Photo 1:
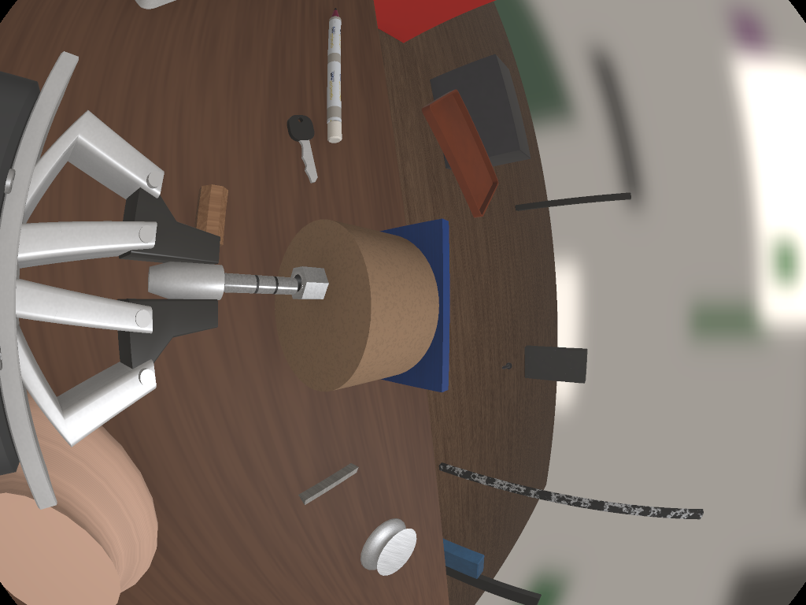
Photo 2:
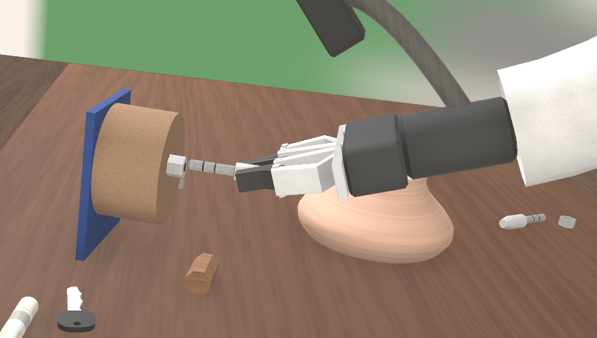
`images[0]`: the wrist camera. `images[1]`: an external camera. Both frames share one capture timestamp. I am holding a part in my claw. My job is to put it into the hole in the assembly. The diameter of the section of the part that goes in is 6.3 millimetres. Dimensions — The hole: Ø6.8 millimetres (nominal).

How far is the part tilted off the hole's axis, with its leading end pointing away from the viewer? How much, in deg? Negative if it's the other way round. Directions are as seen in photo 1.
0.8
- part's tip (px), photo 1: (295, 286)
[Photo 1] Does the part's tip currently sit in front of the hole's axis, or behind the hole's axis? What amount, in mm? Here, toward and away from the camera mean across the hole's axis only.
in front, 2 mm
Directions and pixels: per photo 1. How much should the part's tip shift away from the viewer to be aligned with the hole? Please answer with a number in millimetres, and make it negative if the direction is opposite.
2
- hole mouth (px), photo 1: (297, 283)
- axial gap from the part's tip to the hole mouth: 2 mm
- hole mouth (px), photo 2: (184, 167)
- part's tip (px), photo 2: (188, 164)
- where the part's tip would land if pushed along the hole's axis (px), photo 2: (185, 163)
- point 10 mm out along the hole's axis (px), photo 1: (274, 282)
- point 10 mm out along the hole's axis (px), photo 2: (200, 170)
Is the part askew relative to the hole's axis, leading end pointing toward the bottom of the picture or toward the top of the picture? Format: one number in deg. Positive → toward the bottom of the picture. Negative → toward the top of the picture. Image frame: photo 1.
0.7
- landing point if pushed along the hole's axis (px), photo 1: (300, 286)
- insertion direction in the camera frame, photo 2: [-0.99, -0.16, 0.04]
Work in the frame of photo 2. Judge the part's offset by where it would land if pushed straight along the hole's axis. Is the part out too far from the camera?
Yes
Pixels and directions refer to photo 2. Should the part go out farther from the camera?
No
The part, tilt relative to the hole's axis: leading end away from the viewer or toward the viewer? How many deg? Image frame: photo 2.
away, 0.8 degrees
